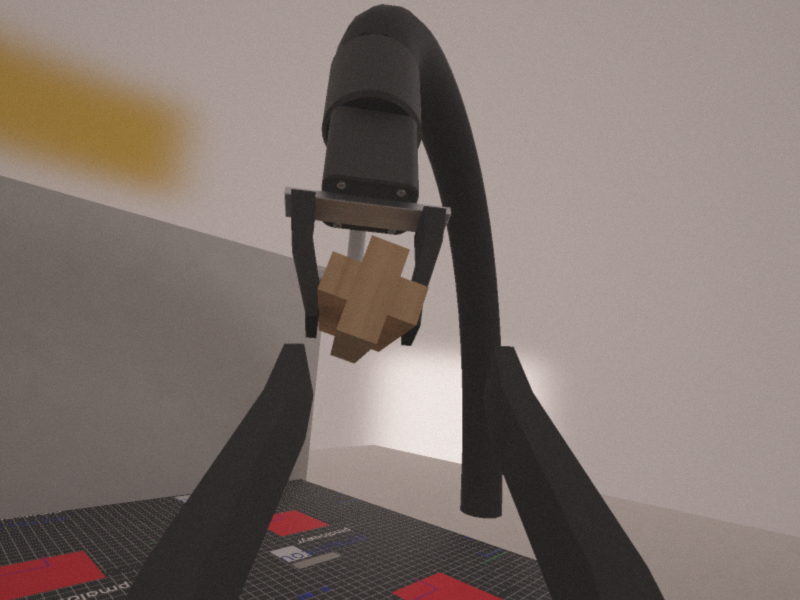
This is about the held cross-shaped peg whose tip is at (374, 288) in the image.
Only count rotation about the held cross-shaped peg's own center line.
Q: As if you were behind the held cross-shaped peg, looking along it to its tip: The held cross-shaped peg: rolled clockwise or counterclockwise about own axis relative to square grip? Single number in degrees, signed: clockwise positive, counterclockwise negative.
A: -15
